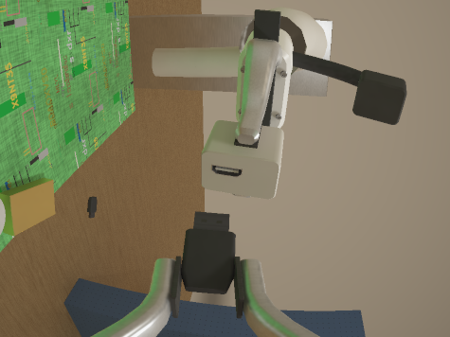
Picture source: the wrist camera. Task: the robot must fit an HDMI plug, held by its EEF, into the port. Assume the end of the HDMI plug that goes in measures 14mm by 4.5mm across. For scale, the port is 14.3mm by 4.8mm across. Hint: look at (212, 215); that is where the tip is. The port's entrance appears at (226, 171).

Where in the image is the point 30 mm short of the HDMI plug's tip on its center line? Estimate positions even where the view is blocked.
(206, 283)
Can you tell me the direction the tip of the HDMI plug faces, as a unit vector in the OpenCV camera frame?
[0.07, -0.65, 0.76]
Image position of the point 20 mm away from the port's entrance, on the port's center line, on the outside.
(217, 199)
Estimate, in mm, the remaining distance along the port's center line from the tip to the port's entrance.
29.5 mm
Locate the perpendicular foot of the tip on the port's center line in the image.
(212, 215)
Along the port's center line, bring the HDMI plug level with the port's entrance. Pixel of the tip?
(226, 171)
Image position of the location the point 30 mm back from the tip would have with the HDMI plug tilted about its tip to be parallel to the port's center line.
(191, 274)
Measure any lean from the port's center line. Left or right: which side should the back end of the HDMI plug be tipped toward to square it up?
Left
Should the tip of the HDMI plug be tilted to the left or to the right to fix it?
The tip should be tilted to the right.
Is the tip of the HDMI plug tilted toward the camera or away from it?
toward
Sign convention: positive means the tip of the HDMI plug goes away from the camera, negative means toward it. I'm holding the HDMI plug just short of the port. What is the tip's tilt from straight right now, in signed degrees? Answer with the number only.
-9
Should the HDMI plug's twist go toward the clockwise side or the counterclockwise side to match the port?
counterclockwise
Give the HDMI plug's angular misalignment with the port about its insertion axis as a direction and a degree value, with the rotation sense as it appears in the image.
clockwise 4 deg
